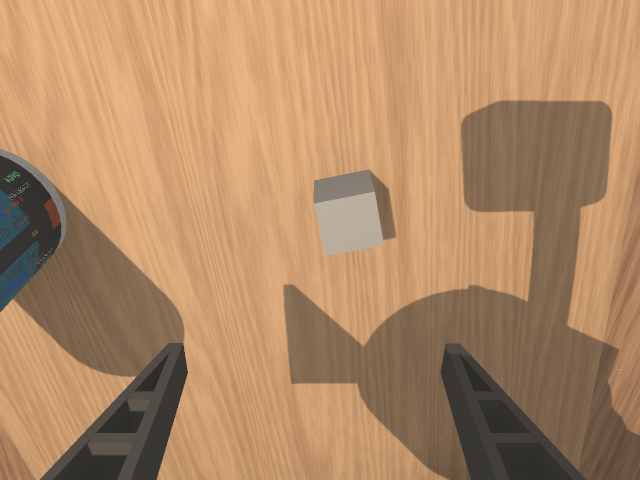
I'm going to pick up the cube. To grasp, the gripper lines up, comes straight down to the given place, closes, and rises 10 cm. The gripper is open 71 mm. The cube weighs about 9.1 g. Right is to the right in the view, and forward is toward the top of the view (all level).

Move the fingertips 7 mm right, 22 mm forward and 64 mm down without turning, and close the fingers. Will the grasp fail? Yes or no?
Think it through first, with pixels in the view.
Open fingertips: (237, 193) and (430, 194)
Their height above the table: 12 mm
Way in: clear.
The fingers overlap it by 10 mm from their tips.
Width at the pads: 23 mm
Once gripped, the pads press on it about 5° from head-on.
Weight: about 9.1 g
Center of mass: (347, 211), 8 mm horizontally from the middle of where it's gripped
The pads can hold that.
Answer: No
